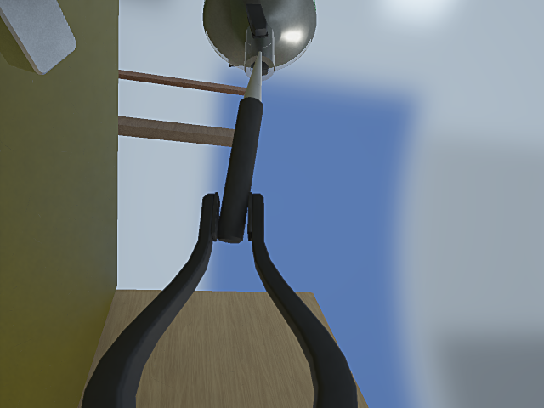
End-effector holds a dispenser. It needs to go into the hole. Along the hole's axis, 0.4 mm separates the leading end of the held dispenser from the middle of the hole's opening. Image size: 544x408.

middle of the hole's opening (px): x=259, y=68
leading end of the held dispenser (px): x=260, y=52
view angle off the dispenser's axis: 53°
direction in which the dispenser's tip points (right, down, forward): [0.13, -0.95, 0.28]
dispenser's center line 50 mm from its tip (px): x=239, y=175
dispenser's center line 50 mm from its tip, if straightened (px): x=259, y=153

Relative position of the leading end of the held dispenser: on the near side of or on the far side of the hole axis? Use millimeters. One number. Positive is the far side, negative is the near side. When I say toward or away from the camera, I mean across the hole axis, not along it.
-8

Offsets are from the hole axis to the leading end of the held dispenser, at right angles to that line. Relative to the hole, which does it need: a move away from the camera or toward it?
away
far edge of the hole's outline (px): x=259, y=76
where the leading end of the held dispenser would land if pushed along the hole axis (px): x=260, y=52
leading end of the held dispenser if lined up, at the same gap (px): x=259, y=69
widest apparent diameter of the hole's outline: 19 px
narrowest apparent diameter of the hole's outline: 16 px

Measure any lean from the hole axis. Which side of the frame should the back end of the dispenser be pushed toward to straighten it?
Right

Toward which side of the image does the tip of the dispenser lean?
Right

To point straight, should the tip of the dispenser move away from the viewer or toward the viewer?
away
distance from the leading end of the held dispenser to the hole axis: 8 mm
